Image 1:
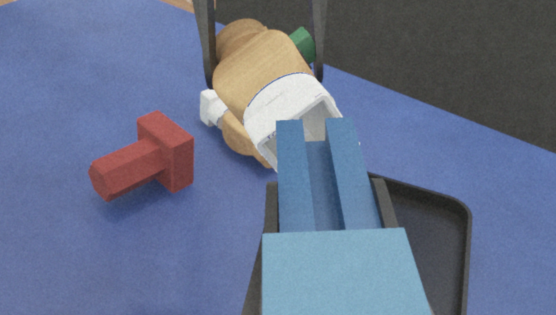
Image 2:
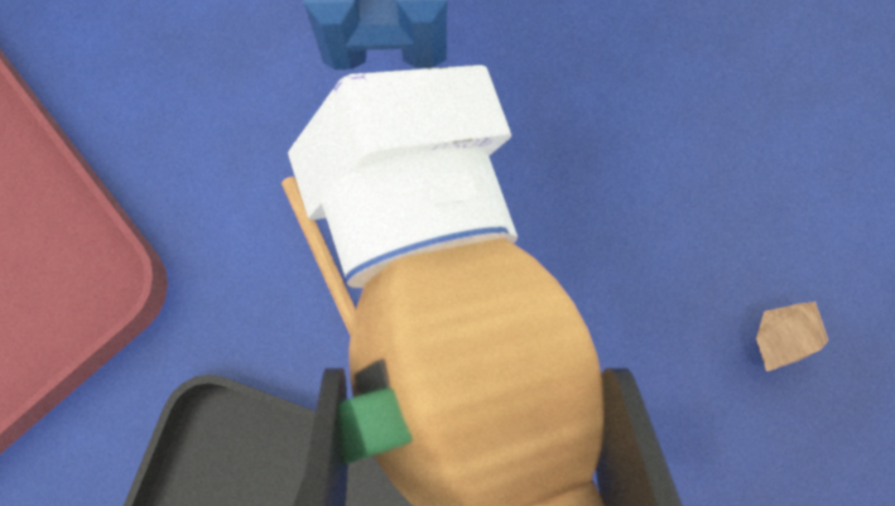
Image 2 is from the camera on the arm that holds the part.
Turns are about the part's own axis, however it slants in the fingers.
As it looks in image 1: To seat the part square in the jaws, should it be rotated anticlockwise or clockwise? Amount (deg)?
Clockwise, 28°
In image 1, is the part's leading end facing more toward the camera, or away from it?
Toward
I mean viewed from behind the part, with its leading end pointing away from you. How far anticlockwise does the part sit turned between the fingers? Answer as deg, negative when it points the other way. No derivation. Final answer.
-28
